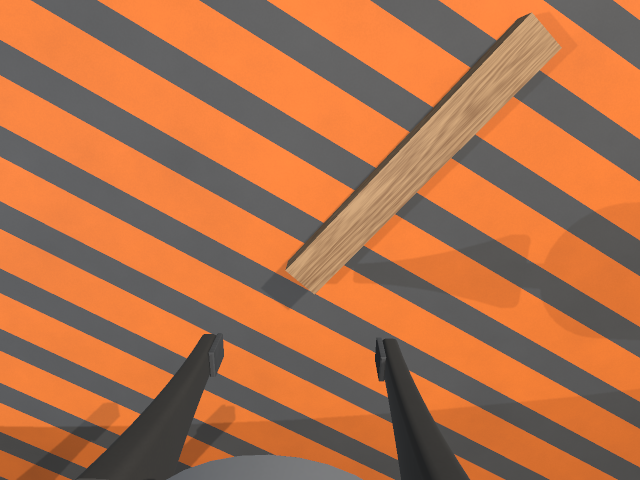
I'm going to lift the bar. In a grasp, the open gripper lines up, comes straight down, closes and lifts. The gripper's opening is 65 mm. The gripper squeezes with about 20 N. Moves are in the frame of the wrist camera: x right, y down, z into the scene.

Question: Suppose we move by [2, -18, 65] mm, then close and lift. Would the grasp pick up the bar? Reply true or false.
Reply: false

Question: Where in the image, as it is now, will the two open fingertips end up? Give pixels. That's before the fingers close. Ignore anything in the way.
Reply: [253, 285] and [363, 288]

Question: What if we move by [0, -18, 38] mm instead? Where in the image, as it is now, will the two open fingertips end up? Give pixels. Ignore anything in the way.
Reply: [240, 292] and [365, 295]

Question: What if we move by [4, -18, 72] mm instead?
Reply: [258, 284] and [365, 287]
